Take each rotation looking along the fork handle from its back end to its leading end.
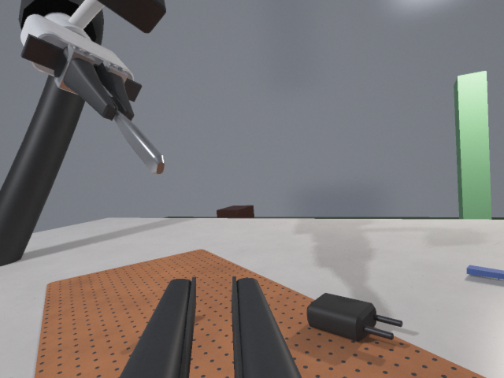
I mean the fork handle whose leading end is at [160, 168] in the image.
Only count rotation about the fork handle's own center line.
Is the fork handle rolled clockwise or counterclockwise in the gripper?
clockwise
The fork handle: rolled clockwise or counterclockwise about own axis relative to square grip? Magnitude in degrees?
clockwise, 18 degrees
